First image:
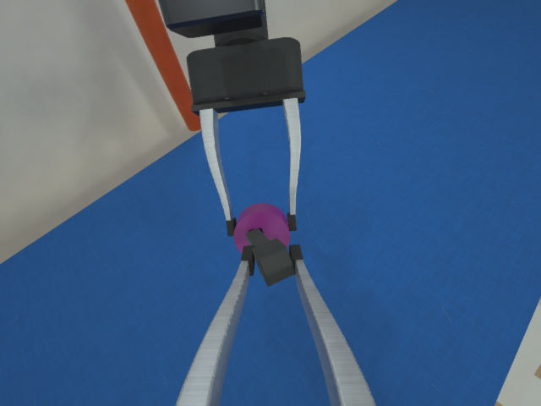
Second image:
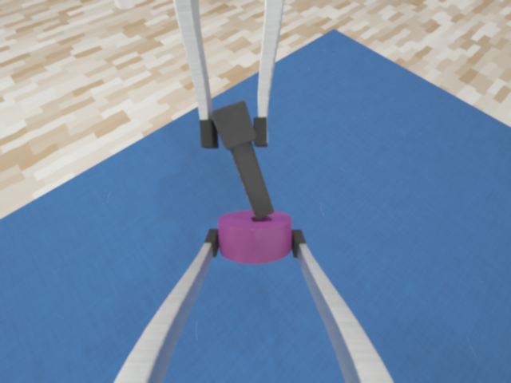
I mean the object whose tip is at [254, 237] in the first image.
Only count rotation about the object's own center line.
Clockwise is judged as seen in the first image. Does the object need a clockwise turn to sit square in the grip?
yes
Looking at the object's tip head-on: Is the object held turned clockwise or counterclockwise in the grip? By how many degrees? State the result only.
clockwise, 18°
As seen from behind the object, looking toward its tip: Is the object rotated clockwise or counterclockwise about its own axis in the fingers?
counterclockwise
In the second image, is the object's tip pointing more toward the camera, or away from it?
away
